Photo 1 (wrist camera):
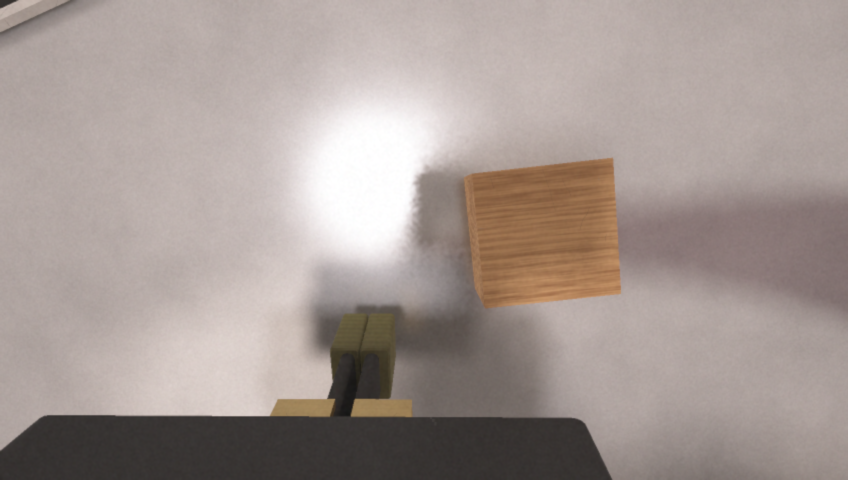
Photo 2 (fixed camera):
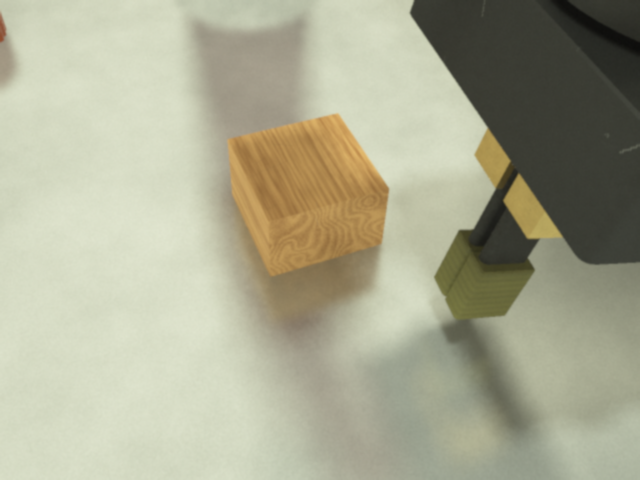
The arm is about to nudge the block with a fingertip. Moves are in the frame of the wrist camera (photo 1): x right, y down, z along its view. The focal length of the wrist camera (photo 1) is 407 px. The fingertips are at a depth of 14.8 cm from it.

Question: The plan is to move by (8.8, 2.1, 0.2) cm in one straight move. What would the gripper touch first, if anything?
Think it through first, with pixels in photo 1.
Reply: Path of the gripper's tip: (370, 336) to (610, 392)
Height above the table: 1.3 cm to 1.3 cm
Nothing is in the way.
Answer: Nothing
